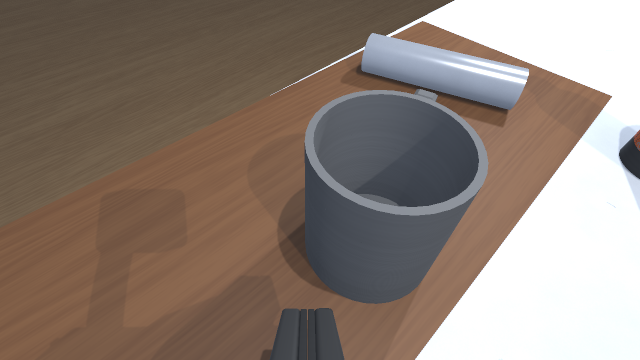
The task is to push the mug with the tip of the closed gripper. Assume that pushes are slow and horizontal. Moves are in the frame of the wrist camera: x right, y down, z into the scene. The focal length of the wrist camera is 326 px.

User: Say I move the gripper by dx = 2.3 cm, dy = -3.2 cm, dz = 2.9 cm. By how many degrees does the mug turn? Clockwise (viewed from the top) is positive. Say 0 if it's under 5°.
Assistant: 0

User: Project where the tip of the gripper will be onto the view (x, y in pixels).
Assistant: [363, 223]

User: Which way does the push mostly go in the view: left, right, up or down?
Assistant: up

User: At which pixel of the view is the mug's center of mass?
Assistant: [380, 199]
